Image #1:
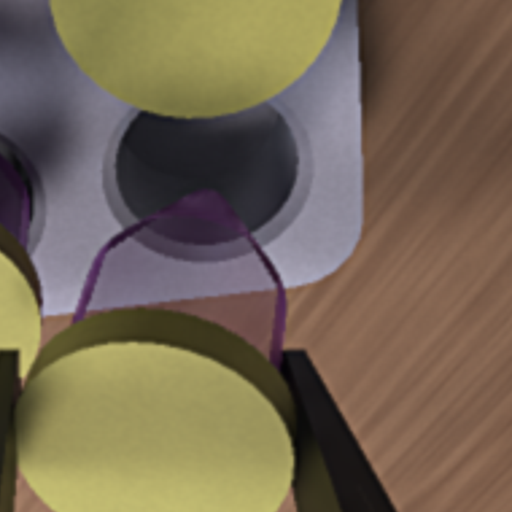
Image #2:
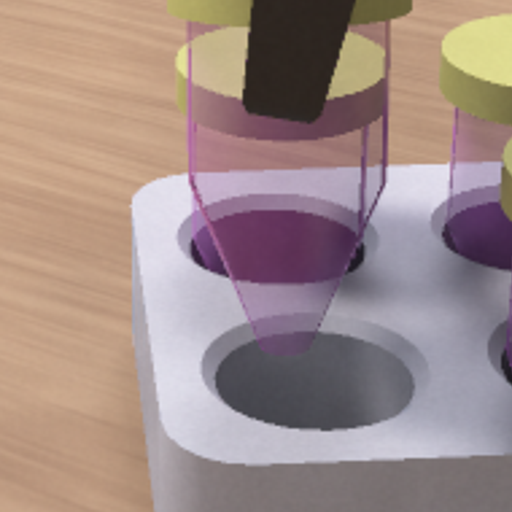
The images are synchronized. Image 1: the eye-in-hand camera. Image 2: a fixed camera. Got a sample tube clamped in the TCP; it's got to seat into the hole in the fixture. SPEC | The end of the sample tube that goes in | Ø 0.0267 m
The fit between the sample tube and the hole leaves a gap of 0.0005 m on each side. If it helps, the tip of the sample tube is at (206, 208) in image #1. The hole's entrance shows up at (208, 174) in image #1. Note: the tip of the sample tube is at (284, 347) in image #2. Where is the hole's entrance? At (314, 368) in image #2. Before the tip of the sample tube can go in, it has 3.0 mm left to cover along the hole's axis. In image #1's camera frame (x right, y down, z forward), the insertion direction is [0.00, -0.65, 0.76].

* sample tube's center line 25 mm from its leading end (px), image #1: (184, 307)
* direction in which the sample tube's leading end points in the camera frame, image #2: [0.02, 0.96, 0.29]
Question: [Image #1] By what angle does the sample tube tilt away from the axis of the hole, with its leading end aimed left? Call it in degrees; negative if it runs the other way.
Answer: -11
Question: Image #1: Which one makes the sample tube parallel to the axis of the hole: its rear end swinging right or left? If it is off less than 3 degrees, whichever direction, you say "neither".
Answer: right
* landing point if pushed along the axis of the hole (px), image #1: (205, 198)
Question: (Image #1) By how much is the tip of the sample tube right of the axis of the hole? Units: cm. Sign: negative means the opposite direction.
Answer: -0.11
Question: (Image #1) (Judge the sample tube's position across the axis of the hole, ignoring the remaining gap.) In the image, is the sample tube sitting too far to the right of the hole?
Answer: No
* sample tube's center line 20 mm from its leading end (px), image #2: (286, 208)
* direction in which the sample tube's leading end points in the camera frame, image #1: [0.20, -0.65, 0.73]
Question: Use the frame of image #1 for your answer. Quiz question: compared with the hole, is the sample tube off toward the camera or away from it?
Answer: Away from it
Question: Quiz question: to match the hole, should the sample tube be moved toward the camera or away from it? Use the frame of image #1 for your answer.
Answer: Toward it
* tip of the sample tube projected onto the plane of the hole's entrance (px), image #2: (284, 366)
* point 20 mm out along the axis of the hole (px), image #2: (319, 240)
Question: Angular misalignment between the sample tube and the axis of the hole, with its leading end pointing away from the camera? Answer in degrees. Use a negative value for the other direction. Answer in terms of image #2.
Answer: -11
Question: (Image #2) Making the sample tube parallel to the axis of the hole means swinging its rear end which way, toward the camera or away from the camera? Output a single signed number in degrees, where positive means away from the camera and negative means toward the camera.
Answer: -11
